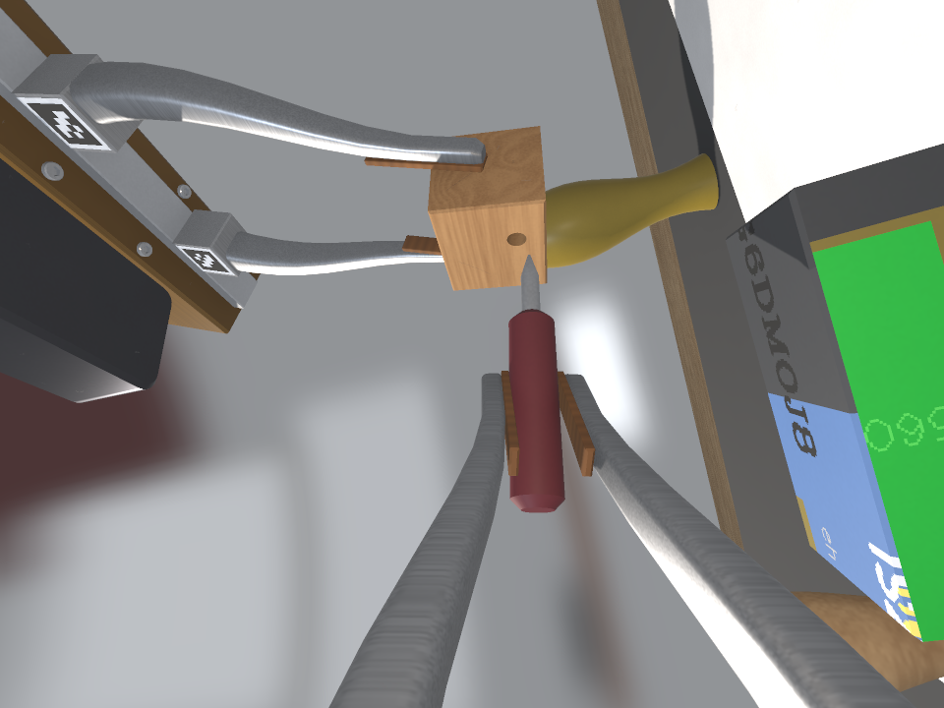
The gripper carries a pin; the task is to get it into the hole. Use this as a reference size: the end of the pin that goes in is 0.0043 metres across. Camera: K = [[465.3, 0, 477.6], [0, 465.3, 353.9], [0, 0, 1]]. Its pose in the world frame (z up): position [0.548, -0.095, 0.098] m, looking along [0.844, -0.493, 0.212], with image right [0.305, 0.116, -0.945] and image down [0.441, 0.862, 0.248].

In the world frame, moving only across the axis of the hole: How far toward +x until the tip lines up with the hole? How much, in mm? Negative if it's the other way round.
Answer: -3.7
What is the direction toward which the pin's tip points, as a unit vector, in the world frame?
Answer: [0.00, -0.99, -0.15]
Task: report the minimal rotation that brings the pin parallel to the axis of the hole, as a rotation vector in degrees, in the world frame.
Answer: [-1, 0, 0]
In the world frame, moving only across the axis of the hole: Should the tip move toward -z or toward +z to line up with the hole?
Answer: +z
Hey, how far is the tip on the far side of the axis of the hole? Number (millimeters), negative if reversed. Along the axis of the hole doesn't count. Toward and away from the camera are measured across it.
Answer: 3.2
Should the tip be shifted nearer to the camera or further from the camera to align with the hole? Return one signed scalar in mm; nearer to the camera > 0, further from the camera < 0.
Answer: 3.2
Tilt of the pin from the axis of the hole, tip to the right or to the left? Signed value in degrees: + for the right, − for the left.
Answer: 1
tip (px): (529, 255)
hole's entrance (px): (516, 239)
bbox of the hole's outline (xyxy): [507, 232, 526, 245]
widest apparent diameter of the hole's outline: 19 px
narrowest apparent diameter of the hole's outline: 13 px
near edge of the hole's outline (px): (516, 232)
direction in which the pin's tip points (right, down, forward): [0.02, -0.89, 0.46]
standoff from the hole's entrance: 2.5 mm
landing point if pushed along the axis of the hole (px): (528, 247)
